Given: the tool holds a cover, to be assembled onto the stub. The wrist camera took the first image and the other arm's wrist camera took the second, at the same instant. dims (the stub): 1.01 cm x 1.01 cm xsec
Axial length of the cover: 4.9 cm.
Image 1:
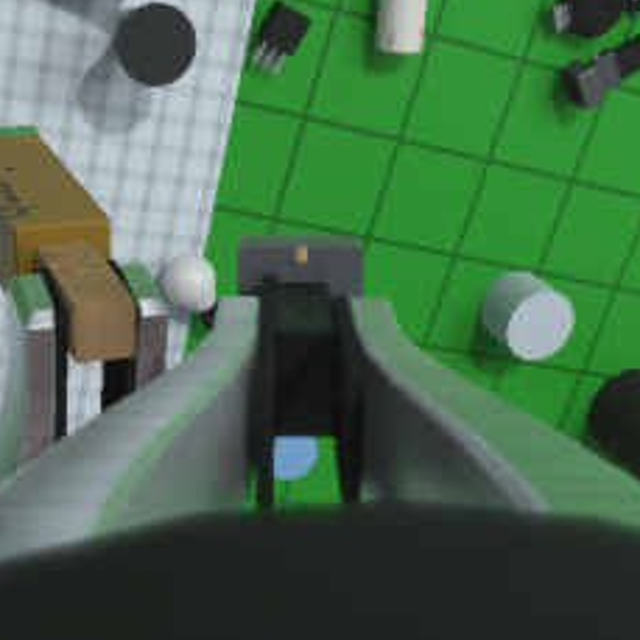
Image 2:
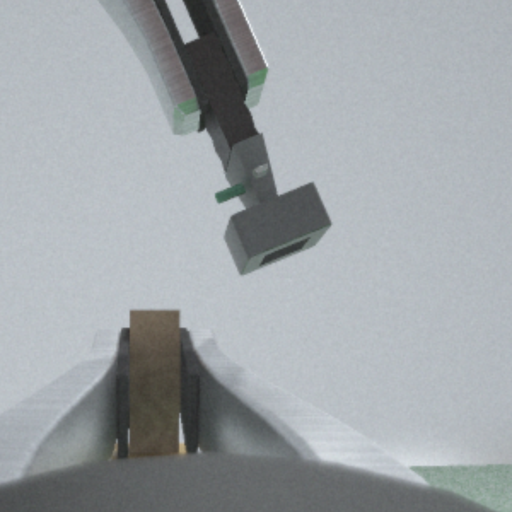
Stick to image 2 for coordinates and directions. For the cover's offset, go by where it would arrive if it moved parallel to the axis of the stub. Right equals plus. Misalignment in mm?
27.4 mm
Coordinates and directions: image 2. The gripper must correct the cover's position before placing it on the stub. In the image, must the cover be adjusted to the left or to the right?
To the left
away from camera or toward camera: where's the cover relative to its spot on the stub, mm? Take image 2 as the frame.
away from camera, 11.0 mm
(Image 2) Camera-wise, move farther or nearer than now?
Nearer
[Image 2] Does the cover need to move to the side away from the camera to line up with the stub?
No
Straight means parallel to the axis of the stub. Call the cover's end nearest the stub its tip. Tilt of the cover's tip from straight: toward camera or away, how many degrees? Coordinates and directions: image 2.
Toward, 7°
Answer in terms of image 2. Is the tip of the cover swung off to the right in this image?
Yes.
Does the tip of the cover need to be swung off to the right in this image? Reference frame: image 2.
No.
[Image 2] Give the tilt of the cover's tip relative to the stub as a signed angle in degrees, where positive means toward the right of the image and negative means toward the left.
+23°
